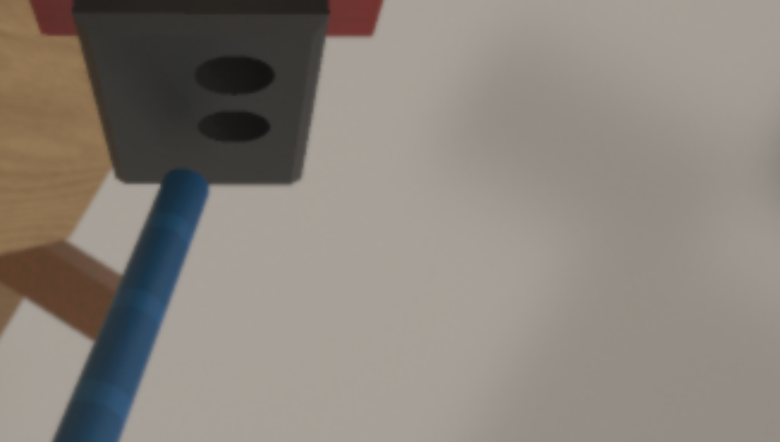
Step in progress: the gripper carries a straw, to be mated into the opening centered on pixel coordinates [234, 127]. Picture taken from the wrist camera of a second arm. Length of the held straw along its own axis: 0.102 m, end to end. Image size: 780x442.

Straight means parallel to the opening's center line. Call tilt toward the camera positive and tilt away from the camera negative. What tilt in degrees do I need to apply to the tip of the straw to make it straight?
+25°
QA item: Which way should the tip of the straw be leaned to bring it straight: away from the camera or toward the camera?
The tip should be leaned 25° toward the camera.
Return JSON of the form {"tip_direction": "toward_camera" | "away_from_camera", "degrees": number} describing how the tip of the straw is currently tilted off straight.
{"tip_direction": "away_from_camera", "degrees": 25}
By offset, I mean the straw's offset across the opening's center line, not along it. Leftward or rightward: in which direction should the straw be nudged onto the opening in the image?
Rightward
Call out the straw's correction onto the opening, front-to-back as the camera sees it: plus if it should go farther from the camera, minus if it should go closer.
-9.5 mm
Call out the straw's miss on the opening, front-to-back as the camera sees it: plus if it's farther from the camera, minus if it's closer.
+9.5 mm
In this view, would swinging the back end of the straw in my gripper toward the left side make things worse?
Yes
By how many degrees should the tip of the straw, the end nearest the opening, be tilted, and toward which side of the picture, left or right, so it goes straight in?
13° to the left
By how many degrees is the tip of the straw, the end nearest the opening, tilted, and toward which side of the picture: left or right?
13° to the right
